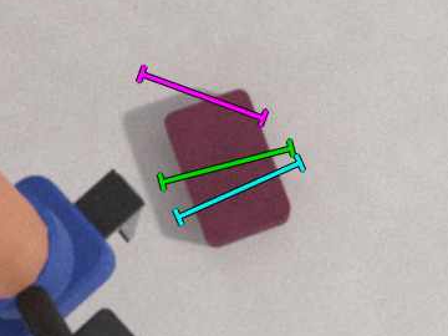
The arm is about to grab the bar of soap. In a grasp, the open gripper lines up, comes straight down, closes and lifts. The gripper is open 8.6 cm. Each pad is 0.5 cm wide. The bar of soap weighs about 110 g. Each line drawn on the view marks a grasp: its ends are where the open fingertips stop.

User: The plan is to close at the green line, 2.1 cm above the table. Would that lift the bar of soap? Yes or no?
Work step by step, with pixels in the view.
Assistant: Open fingertips: (161, 182) and (291, 148)
Way in: clear.
The fingers overlap it by 0.6 cm from their tips.
Width at the pads: 5.8 cm
Once gripped, the pads press on it about 5° from head-on.
Weight: about 110 g
Center of mass: (227, 168), 0.1 cm horizontally from the middle of where it's gripped
The pads can hold that.
Answer: Yes
